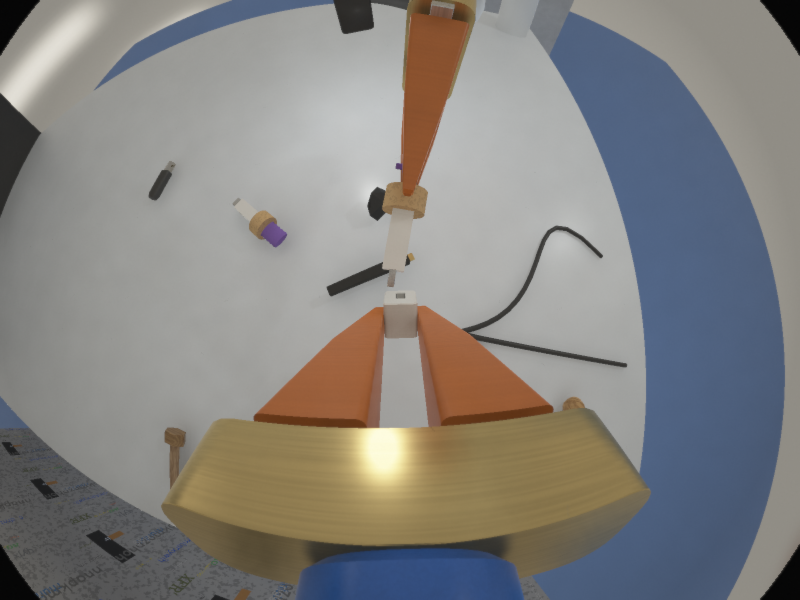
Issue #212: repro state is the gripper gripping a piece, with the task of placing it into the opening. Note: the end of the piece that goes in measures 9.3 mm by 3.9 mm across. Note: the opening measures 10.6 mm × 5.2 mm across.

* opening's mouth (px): [400, 295]
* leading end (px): [390, 286]
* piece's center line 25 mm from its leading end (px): [397, 242]
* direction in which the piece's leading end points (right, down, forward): [-0.17, 0.99, 0.03]
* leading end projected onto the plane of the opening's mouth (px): [390, 299]
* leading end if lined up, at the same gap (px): [400, 283]
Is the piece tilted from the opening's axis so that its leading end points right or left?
left
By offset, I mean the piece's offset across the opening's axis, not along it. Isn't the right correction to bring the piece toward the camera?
No
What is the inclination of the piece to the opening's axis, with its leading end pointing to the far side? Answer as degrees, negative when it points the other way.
-17
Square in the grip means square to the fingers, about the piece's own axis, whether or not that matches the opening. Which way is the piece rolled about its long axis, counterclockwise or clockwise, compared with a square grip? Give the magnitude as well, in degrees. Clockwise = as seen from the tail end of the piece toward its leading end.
Can't tell exactly from this view: somewhere between 23° clockwise and 5° counterclockwise. A closer look or another angle would help.
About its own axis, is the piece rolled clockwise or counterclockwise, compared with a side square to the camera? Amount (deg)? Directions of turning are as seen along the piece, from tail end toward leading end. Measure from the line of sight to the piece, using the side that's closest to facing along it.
Unclear from this view: probably between 7° clockwise and 21° counterclockwise. A closer look or another angle would help.
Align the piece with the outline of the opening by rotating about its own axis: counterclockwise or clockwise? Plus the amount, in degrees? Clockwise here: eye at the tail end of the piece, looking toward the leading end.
Can't tell exactly from this view: somewhere between 12° clockwise and 16° counterclockwise. A closer look or another angle would help.
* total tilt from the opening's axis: 20°
